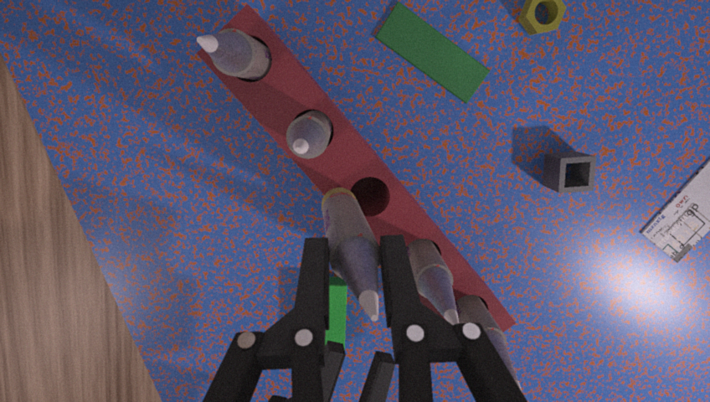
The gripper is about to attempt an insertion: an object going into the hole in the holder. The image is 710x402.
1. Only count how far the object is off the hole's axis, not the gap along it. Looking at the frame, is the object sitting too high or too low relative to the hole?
Too low
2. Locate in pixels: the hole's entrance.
x=369, y=196
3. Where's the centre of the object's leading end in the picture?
x=339, y=204
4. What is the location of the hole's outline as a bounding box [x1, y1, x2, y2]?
[349, 176, 390, 216]
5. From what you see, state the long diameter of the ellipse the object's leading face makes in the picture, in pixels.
31 px
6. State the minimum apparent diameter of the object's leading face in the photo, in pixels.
30 px
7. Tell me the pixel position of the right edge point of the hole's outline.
x=390, y=196
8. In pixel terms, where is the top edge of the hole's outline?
x=369, y=176
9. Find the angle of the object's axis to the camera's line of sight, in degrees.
16 degrees
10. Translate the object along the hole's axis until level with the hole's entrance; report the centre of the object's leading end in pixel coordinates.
x=339, y=202
